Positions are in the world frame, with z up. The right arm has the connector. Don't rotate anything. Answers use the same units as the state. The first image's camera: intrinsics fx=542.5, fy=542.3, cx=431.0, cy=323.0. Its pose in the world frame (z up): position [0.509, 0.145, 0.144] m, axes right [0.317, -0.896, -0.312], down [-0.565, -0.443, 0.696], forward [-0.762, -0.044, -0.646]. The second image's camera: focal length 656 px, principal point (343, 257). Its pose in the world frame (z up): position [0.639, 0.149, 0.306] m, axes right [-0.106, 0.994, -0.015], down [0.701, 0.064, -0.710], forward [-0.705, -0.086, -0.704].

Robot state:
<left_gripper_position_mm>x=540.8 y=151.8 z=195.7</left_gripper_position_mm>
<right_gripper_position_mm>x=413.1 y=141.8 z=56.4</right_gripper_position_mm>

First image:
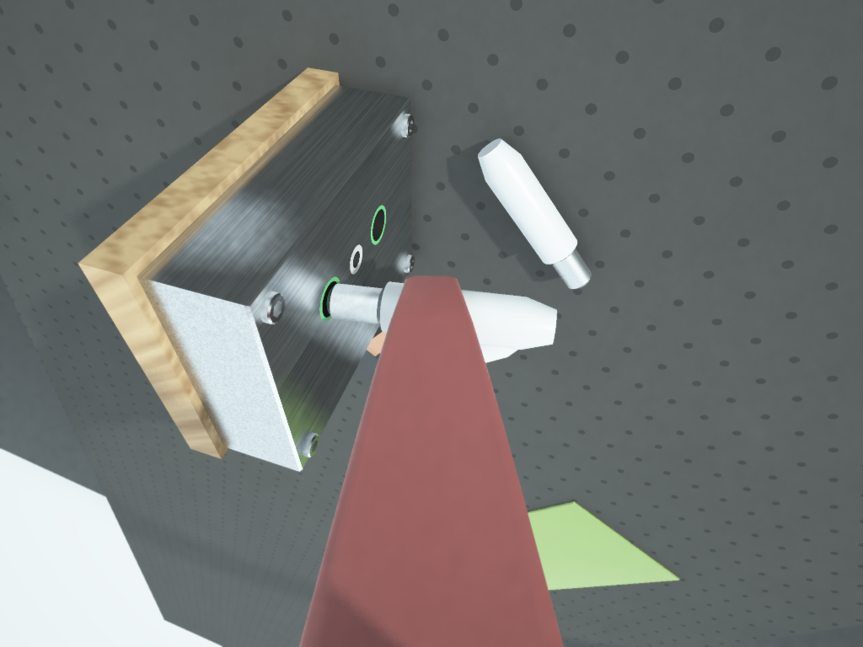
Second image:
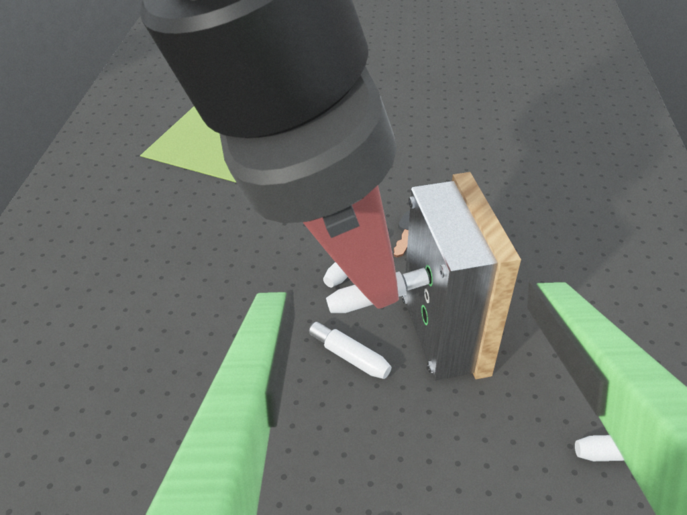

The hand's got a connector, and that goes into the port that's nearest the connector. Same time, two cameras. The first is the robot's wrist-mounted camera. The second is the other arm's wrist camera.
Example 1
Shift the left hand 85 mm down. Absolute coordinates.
x=540.8 y=151.8 z=110.7
